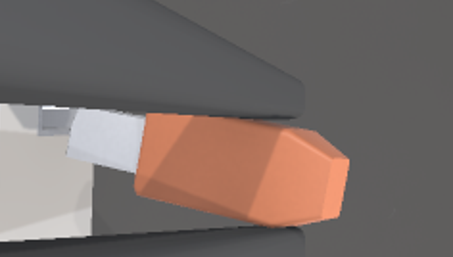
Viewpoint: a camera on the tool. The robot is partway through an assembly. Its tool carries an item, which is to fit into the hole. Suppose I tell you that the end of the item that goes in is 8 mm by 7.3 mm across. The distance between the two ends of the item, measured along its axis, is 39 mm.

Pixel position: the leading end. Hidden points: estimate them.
(85, 131)
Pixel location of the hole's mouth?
(60, 101)
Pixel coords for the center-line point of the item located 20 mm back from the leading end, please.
(208, 159)
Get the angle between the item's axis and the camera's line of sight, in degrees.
57
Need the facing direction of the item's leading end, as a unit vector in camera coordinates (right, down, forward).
[-0.91, -0.20, 0.37]
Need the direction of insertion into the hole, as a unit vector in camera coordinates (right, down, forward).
[-0.91, -0.07, 0.40]
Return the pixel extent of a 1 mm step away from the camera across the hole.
4.2
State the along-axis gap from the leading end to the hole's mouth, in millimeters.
5
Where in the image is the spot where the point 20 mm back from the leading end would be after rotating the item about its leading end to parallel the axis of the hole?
(209, 140)
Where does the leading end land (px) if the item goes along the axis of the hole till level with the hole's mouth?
(57, 129)
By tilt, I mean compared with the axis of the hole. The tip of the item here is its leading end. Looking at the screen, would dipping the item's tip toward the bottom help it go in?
Yes
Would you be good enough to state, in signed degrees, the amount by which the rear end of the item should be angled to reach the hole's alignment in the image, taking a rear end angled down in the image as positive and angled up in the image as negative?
-7°
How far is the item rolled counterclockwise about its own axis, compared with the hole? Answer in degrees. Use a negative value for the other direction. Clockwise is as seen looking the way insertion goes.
-3
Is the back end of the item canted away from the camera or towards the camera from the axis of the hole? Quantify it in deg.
1° away
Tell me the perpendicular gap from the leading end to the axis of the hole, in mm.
4
